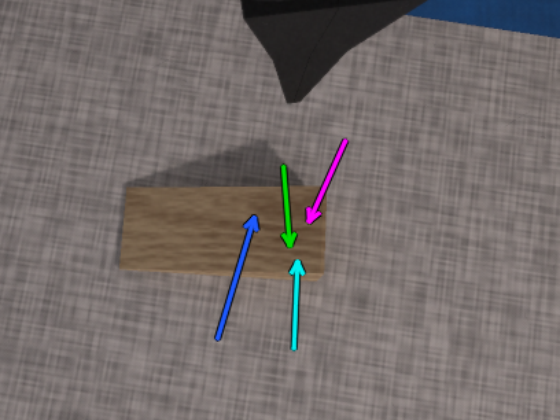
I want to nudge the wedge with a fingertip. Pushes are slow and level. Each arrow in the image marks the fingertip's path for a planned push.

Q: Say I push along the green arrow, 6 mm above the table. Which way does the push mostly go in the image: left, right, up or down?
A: down

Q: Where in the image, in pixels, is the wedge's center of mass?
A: [248, 232]

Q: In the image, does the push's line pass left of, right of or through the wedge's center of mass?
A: Right of it

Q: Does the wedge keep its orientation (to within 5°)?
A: No
